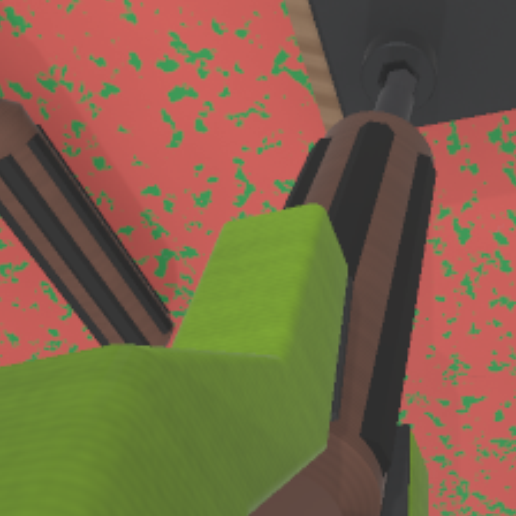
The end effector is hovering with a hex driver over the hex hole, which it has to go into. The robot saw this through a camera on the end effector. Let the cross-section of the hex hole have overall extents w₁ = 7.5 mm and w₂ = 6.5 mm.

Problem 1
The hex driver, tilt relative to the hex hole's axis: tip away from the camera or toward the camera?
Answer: Away
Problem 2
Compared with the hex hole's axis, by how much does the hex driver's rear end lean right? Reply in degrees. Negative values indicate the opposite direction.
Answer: -3
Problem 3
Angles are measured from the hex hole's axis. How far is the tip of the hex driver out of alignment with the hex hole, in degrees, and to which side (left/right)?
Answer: 3 degrees, right
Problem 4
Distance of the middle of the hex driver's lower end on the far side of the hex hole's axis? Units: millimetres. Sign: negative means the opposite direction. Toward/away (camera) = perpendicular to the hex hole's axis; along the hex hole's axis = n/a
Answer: 0
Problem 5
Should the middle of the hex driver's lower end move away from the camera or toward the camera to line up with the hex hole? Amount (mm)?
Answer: 0 mm
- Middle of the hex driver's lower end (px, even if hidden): (401, 83)
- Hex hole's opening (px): (398, 79)
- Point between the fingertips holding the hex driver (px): (337, 365)
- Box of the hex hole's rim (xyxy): [381, 63, 415, 95]
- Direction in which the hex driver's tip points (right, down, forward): [0.06, -0.53, 0.85]
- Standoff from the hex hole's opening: 2 mm
